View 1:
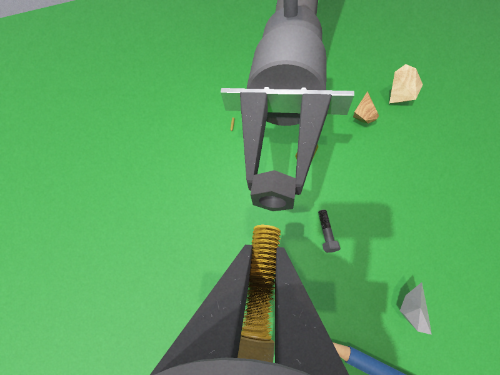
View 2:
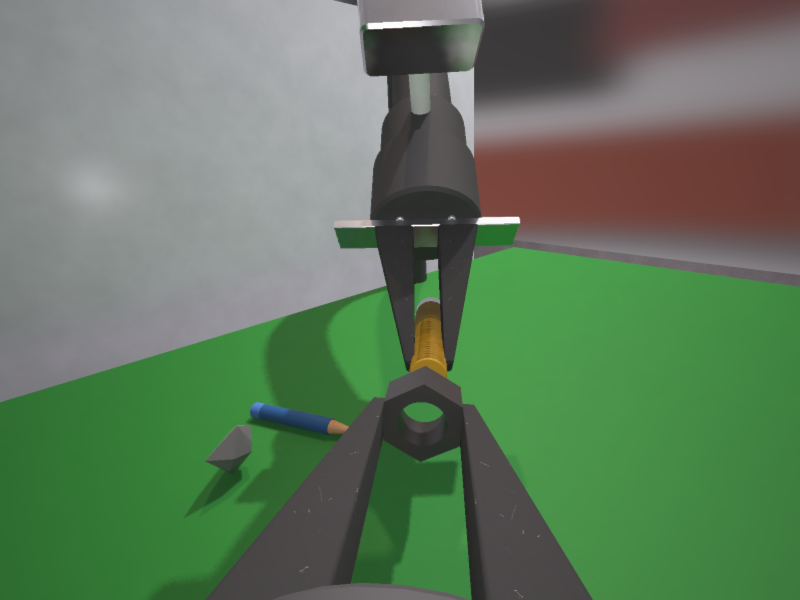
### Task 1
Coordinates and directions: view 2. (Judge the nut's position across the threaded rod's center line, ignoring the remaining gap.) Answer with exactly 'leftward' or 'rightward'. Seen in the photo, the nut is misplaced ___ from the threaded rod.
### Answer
leftward

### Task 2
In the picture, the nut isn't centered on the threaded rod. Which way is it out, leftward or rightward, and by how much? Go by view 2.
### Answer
Leftward, 1 mm

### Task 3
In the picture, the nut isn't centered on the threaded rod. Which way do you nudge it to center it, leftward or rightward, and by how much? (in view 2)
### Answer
Rightward, 1 mm

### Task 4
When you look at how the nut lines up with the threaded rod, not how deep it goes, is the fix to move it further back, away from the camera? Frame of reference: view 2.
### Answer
No

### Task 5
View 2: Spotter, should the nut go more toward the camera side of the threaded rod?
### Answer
Yes

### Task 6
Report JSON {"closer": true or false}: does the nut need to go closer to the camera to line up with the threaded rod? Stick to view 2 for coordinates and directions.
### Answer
{"closer": true}
